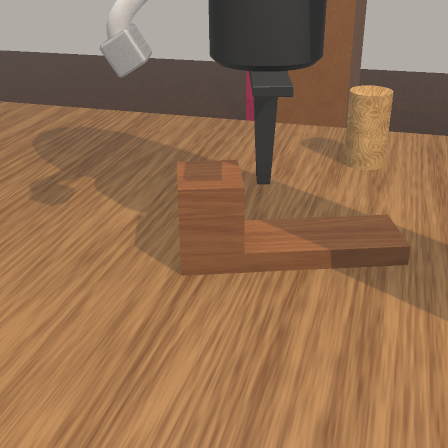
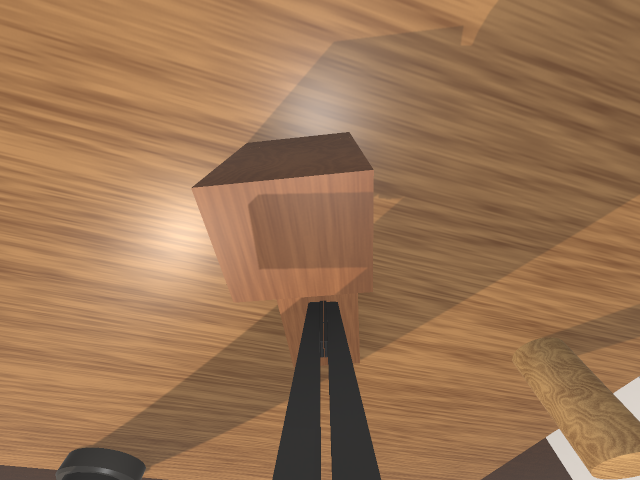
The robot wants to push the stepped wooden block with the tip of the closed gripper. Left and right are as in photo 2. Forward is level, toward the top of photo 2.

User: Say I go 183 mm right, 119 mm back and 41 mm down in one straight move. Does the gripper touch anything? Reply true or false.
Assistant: true
